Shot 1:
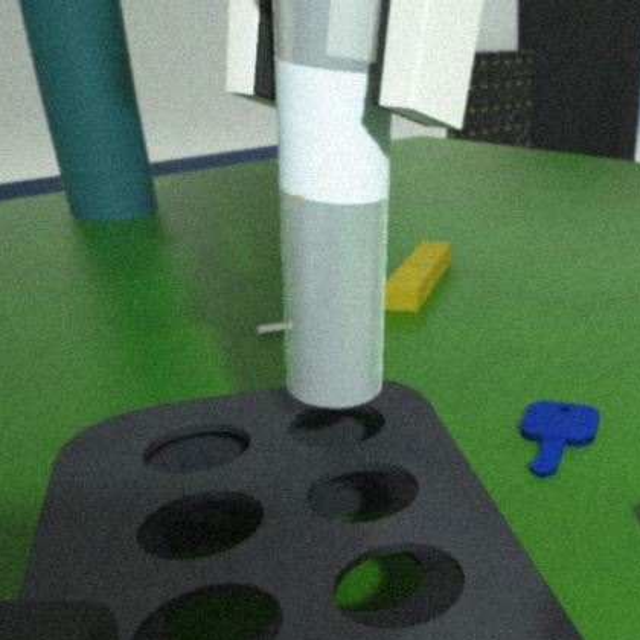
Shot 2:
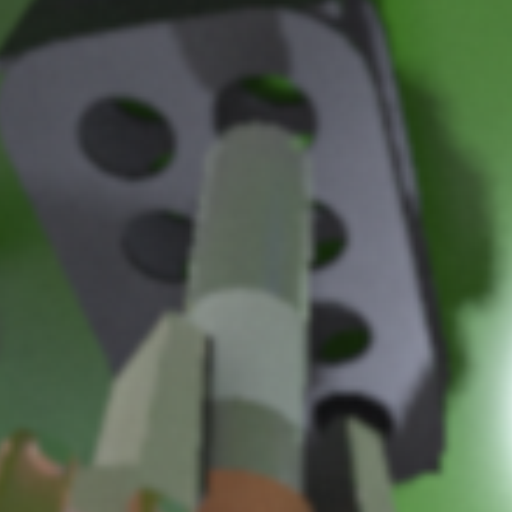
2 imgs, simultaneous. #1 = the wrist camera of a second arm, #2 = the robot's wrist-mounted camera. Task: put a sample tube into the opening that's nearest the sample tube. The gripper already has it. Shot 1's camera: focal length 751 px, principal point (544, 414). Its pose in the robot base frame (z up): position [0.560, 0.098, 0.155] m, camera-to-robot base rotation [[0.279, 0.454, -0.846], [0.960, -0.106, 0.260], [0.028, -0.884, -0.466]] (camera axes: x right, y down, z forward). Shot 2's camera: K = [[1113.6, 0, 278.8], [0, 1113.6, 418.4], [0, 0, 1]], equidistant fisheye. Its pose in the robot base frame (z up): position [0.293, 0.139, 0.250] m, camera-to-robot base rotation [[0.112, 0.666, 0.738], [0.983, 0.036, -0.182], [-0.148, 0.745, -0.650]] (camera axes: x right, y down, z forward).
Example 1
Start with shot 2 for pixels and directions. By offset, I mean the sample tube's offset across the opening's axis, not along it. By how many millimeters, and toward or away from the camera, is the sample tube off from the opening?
2.5 mm away from the camera.

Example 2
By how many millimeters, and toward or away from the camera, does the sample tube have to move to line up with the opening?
2.5 mm toward the camera.

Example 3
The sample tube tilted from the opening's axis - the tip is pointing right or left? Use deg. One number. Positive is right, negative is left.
-7

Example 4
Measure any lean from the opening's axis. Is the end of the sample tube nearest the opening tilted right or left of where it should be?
left

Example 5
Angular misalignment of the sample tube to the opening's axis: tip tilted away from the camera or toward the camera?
Toward

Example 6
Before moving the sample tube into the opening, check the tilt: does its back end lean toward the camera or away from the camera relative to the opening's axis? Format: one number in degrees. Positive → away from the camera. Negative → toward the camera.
2
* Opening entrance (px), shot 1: (337, 424)
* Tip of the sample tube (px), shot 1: (334, 388)
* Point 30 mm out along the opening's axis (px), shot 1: (322, 294)
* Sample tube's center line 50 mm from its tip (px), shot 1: (334, 145)
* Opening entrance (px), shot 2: (264, 120)
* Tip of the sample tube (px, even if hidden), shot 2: (259, 162)
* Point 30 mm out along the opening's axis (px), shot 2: (236, 216)
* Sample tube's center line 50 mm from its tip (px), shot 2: (241, 368)
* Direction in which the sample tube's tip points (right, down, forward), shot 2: [0.04, -0.79, 0.61]
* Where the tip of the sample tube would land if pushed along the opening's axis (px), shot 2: (268, 132)
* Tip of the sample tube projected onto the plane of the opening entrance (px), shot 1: (339, 429)
